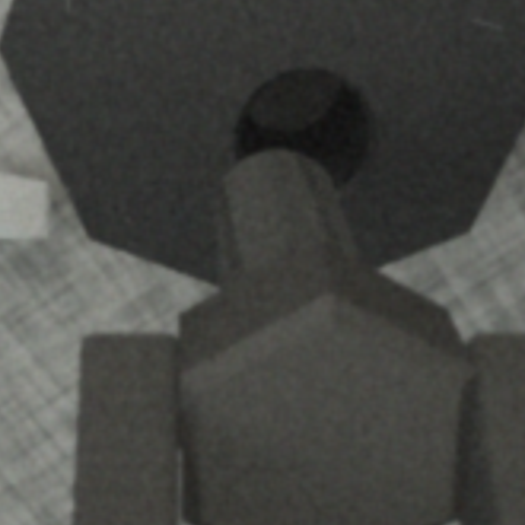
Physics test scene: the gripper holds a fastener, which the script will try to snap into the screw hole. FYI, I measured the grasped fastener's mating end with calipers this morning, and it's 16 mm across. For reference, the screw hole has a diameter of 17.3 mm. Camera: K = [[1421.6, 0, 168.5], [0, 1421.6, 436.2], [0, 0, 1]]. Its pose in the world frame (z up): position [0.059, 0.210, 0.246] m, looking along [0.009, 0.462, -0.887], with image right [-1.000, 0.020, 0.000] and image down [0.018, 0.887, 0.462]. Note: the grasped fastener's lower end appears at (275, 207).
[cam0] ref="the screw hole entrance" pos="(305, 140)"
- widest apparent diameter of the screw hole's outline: 131 px
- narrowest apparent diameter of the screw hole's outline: 124 px
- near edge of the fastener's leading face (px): (261, 154)
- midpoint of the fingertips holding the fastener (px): (316, 381)
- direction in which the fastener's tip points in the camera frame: [0.00, -0.46, 0.89]
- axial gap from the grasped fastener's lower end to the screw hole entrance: 12.5 mm
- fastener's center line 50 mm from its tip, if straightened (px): (309, 375)
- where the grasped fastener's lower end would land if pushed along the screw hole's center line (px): (269, 178)
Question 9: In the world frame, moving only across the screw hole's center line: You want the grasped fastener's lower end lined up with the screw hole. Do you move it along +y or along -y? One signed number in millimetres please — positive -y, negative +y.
+5.1
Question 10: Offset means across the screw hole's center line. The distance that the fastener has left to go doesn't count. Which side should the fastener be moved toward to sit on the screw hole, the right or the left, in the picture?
right
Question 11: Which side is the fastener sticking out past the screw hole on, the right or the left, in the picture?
left
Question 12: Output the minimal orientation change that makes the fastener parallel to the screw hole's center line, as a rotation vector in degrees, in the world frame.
[0, 0, 0]
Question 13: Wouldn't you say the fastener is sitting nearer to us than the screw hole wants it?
No
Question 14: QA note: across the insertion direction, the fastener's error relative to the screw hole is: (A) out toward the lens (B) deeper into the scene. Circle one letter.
B
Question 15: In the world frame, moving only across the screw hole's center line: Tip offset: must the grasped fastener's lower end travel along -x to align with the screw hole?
yes
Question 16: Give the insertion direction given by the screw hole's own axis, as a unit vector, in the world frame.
[0.00, 0.00, -1.00]
